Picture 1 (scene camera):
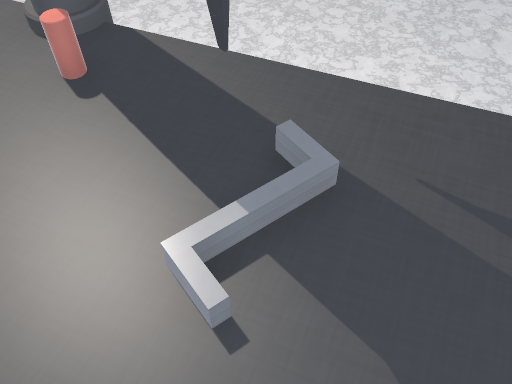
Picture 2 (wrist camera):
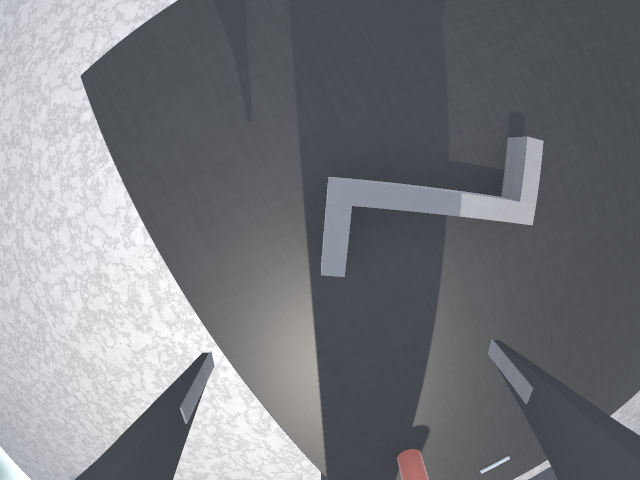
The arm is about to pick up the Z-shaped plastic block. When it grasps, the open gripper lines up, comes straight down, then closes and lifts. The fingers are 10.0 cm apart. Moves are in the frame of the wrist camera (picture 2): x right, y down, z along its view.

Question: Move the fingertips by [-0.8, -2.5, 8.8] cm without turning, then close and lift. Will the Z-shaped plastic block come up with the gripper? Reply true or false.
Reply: false

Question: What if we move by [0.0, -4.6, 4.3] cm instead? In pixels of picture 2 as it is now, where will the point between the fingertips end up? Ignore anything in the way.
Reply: [346, 228]

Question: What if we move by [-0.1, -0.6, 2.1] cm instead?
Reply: [347, 326]

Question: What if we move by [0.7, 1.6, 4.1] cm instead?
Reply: [360, 359]
